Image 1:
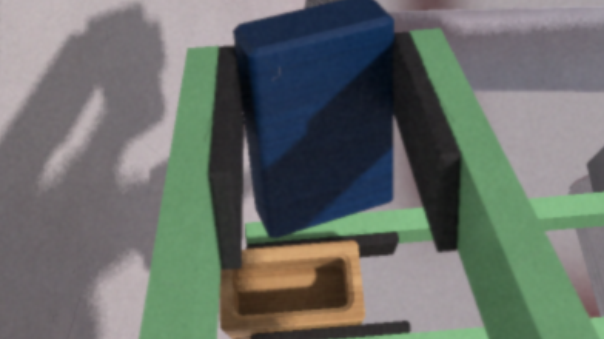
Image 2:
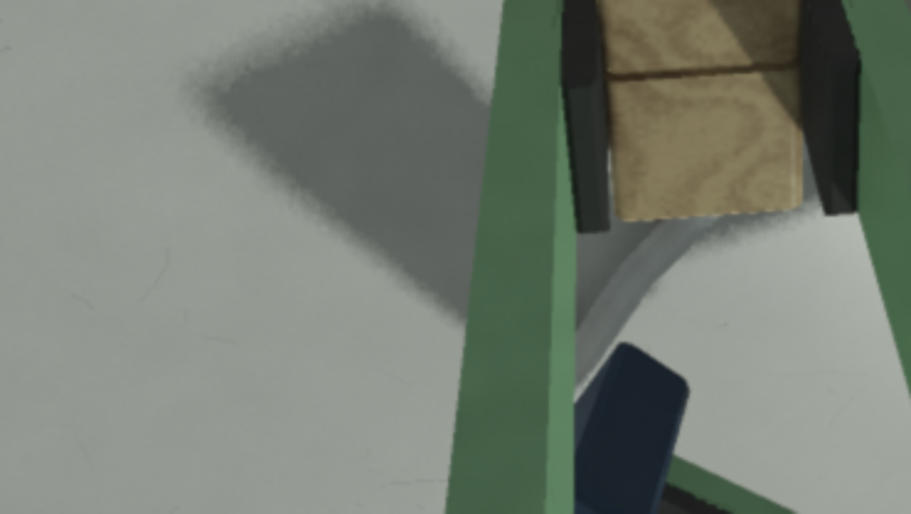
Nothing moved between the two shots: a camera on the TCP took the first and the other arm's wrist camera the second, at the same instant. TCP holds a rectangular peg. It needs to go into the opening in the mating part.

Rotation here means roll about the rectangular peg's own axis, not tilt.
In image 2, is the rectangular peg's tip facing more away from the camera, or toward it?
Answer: toward
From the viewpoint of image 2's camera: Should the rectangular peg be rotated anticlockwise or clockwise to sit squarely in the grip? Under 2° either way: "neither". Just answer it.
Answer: anticlockwise
